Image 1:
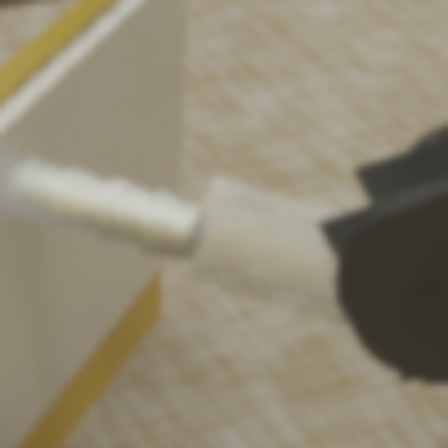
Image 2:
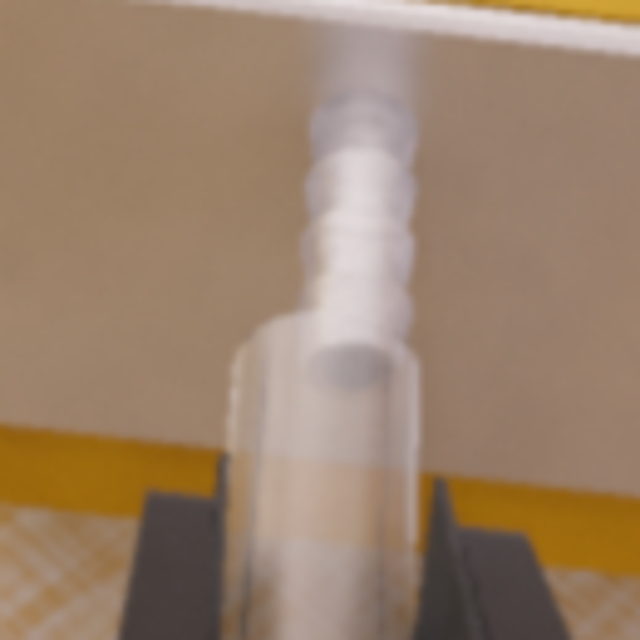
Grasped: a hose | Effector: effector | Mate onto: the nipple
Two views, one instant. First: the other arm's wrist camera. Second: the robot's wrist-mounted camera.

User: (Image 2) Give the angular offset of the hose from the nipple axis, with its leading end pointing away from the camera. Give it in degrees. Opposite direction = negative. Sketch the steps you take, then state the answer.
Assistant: Leading end at (326, 368)
20 mm back along its center line: (312, 597)
If it were straight, that would be at (312, 597)
The difference has a component of 0.3 px further from the camera
At about 8.47 px/mm, that's 0.3 / 8.47 = 0.0 mm
Its back end leans asin(0.0 / 20) = 0° that way
=> 0
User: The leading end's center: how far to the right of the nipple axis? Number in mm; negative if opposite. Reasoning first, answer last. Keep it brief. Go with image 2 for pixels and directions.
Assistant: Leading end at (326, 368), nipple at (351, 371)
Gap along the axis ≈ 2.2 mm
Pushed straight on, it lands at (328, 346)
Its miss has a component of 24.5 px to the left
Scale that way ≈ 13.45 px/mm
Offset = 24.5 / 13.45 = 1.8 mm
=> -1.8
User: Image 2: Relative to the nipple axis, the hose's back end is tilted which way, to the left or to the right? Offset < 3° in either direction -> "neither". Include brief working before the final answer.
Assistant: Leading end at (326, 368)
20 mm back along its center line: (312, 597)
If it were straight, that would be at (312, 597)
The difference has a component of 0.1 px to the left
At about 14.88 px/mm, that's 0.1 / 14.88 = 0.0 mm
Its back end leans asin(0.0 / 20) = 0° that way
=> neither
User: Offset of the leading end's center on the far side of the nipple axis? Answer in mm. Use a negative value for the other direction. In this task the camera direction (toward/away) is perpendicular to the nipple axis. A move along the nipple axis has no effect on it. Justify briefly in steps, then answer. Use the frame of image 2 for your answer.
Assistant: Image 2: leading end at (326, 368), nipple at (351, 371)
Image 1: leading end at (207, 229), nipple at (197, 234)
Let g be the gap along the axis, d the offset away from image 2's camera, and s the offset to the right in image 2
s ≈ -1.8 mm
In image 2 it looks -0.1 mm out along the axis: 0.77 g + 0.64 d = -0.1
In image 1 it looks -1.0 mm across the axis (down is positive): 0.77 d - 0.63 s = -1.0
Solving: g = 2.2 mm, d = -2.8 mm
=> -2.8
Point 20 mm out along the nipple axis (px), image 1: (341, 275)
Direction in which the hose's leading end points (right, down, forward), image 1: [-0.87, -0.29, 0.40]
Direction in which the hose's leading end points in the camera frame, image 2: [0.08, -0.71, 0.69]
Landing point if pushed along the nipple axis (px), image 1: (192, 225)
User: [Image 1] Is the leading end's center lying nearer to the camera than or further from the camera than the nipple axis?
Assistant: Nearer
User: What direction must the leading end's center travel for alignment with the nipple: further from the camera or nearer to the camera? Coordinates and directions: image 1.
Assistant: Further
